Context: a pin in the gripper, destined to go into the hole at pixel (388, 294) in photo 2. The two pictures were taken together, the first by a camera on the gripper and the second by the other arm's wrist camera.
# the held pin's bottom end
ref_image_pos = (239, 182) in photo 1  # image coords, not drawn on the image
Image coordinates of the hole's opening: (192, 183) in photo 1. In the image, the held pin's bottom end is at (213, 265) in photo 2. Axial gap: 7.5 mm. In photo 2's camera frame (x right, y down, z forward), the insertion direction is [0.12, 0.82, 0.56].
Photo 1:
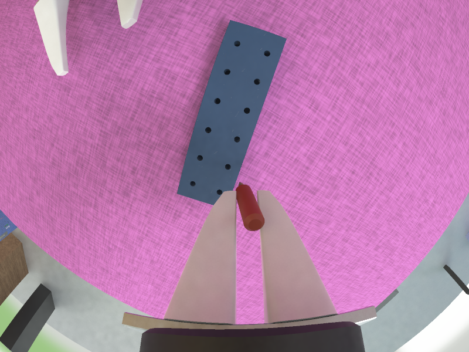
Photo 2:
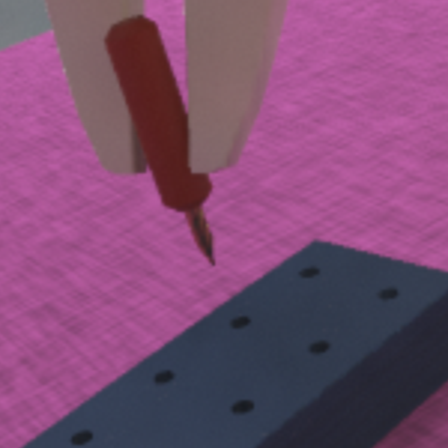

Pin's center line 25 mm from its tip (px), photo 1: (245, 198)
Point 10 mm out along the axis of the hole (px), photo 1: (190, 189)
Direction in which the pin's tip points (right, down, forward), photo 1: [-0.13, -0.35, 0.93]
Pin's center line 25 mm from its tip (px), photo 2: (172, 152)
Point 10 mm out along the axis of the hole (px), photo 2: (380, 249)
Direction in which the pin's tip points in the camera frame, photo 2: [0.25, 0.83, 0.49]
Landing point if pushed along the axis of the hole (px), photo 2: (221, 297)
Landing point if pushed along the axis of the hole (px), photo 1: (239, 178)
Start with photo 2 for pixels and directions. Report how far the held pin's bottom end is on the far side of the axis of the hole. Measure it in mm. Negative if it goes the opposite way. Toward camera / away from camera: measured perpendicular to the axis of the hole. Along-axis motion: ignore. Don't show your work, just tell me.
13.1
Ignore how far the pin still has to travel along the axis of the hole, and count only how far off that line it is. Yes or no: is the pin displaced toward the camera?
No
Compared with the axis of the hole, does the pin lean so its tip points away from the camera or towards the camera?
Towards
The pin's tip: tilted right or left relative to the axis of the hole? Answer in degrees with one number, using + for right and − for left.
6.3
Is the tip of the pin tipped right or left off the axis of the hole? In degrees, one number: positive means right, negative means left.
6.3
